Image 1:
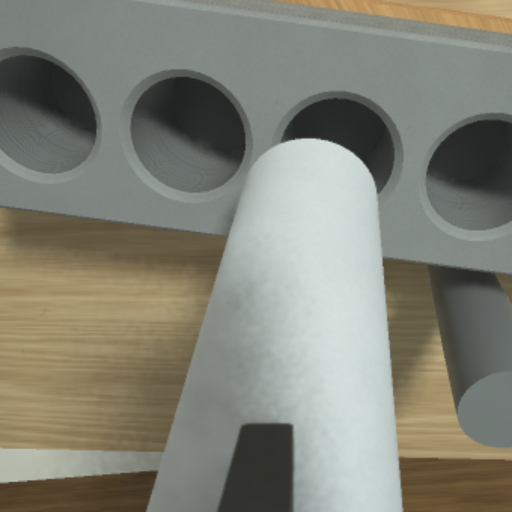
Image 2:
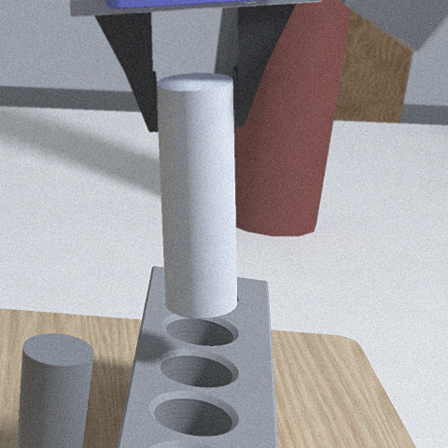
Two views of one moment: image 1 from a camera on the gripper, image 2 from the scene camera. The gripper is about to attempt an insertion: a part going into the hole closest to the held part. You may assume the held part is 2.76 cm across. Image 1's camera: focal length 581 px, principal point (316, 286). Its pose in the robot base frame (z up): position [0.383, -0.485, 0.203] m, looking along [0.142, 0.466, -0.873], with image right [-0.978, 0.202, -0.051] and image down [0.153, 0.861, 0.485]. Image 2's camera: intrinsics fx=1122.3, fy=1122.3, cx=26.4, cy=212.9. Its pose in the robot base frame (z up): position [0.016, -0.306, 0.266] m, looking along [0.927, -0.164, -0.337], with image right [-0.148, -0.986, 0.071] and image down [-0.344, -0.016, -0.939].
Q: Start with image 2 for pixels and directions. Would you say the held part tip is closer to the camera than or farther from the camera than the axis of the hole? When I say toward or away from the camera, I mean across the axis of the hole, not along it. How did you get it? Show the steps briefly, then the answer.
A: Image 2: tip at (201, 305), hole at (197, 367)
Image 1: tip at (310, 199), hole at (336, 160)
Let g be the gap along the axis, d the offset away from image 2's camera, and s the offset to the right in image 2
s ≈ -1.7 mm
In image 2 it looks 24.0 mm out along the axis: 0.89 g + 0.45 d = 24.0
In image 1 it looks -4.8 mm across the axis (right is positive): -1.0 d + 0.09 s = -4.8
Solving: g = 24.6 mm, d = 4.6 mm
Answer: farther
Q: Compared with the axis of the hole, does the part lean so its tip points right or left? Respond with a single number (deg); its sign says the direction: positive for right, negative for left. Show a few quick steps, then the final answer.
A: Tip at (201, 305)
50 mm back along its center line: (197, 183)
If it were straight, that would be at (217, 183)
The difference has a component of 20.1 px left
At about 2.71 px/mm, that's 20.1 / 2.71 = 7.4 mm
Its rear end leans asin(7.4 / 50) = 9° that way, so its tip points right
Answer: 9
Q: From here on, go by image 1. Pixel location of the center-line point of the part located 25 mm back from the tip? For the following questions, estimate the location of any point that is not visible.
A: (302, 271)
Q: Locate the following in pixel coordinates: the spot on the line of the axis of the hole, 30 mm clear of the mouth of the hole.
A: (333, 205)
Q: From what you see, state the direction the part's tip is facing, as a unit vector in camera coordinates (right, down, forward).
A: [0.04, -0.61, 0.79]
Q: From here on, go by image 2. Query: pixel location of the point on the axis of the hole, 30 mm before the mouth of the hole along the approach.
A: (206, 297)
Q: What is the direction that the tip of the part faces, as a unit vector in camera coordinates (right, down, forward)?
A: [0.08, 0.94, 0.34]
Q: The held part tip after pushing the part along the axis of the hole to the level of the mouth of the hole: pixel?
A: (193, 361)
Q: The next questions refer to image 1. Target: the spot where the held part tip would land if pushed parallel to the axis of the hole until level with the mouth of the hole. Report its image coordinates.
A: (316, 163)
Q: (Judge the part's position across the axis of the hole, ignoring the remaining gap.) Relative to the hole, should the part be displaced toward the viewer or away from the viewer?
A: Toward the viewer
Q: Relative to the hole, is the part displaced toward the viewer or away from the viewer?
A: Away from the viewer
